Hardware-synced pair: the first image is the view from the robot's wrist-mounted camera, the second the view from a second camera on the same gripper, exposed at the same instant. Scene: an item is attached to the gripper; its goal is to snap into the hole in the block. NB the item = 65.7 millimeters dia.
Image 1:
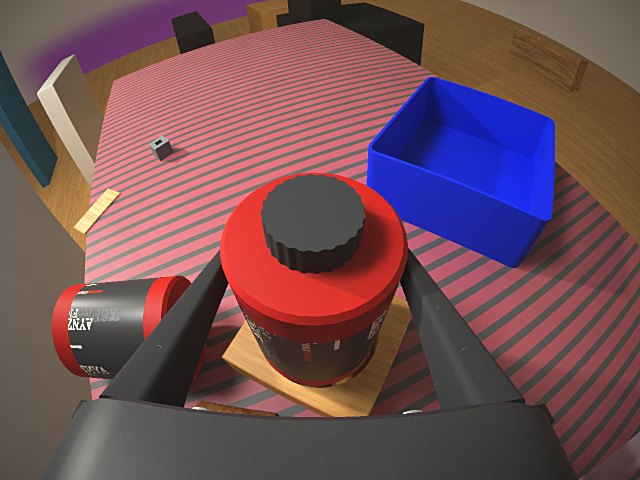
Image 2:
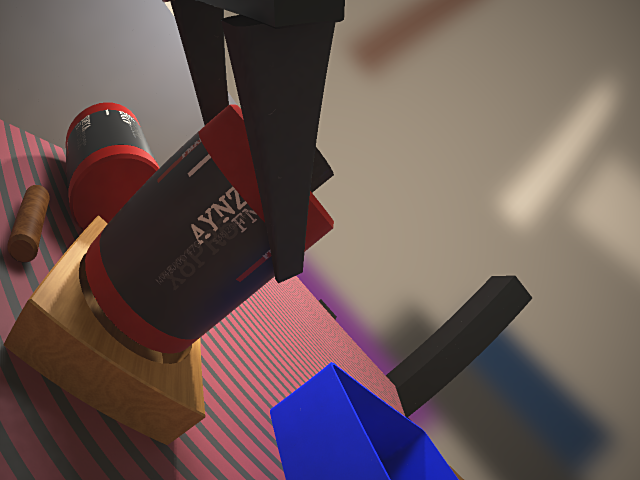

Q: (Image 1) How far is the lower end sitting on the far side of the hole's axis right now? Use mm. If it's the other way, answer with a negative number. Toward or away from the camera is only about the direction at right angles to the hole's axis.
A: 0

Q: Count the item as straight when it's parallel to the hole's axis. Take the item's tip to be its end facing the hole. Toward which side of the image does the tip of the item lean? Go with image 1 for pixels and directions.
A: Left

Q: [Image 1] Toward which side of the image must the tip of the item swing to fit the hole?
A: Right

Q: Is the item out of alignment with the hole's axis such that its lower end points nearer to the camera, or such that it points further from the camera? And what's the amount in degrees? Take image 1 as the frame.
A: further, 1°

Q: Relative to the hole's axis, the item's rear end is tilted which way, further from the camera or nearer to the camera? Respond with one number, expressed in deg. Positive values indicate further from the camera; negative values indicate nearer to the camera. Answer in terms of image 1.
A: -1

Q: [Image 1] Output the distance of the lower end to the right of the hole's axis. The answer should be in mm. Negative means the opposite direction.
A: -2

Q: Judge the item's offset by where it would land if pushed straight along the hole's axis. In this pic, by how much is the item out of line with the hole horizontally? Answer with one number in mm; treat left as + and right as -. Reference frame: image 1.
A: +2 mm

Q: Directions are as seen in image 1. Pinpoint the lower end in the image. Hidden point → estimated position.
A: (316, 330)

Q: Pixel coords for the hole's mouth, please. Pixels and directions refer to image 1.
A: (319, 331)

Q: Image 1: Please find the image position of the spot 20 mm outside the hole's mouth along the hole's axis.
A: (317, 316)

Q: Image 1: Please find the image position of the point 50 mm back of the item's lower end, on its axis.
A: (315, 288)

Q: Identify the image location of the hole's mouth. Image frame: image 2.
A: (139, 302)

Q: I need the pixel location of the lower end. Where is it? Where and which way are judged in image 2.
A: (141, 294)

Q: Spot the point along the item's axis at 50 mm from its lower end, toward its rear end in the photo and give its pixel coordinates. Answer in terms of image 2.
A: (214, 224)

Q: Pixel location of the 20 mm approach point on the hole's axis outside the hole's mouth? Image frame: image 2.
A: (164, 274)

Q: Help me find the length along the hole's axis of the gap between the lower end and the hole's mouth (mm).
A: 3 mm

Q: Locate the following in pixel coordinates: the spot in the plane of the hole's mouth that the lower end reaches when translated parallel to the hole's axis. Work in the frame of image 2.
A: (136, 298)

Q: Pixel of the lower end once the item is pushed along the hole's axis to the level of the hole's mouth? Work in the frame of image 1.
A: (316, 332)

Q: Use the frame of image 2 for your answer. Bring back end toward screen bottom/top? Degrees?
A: Toward screen top, 2°

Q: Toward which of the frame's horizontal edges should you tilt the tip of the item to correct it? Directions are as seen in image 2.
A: Toward the bottom edge
